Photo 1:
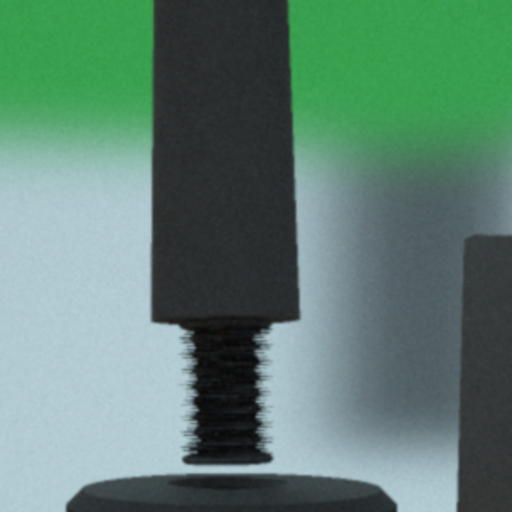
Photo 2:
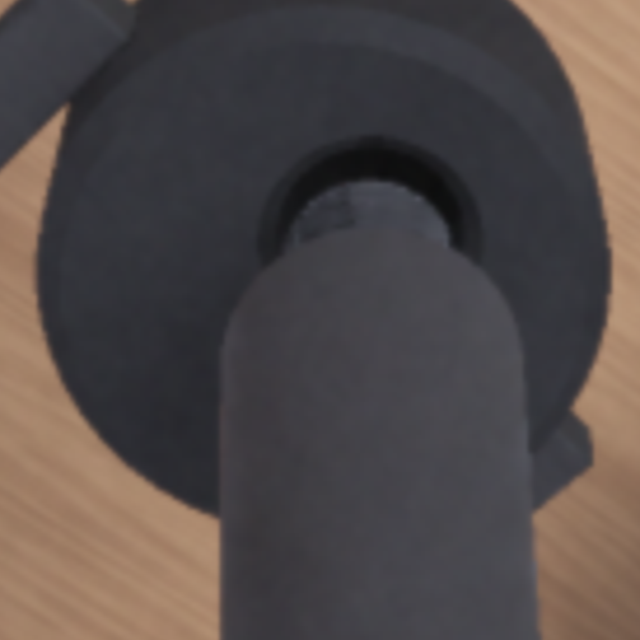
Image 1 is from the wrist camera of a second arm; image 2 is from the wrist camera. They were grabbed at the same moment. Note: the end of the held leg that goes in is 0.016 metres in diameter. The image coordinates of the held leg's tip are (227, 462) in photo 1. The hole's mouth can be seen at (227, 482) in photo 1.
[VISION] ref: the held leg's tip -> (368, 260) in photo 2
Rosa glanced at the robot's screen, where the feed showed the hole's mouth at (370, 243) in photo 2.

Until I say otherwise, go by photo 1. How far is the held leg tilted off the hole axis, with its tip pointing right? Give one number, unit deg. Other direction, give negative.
1
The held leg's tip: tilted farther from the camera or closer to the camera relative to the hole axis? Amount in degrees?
1° closer
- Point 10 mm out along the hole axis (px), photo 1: (227, 422)
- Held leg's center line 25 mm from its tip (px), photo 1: (225, 310)
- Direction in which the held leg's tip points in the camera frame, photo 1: [0.01, 0.99, 0.11]
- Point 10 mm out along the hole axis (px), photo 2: (371, 288)
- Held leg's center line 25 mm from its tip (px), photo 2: (372, 378)
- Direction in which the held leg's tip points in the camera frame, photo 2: [-0.01, -0.50, 0.87]
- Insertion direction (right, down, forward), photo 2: [-0.02, -0.52, 0.86]
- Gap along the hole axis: 3 mm
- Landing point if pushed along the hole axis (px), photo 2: (368, 245)
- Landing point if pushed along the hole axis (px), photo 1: (227, 482)
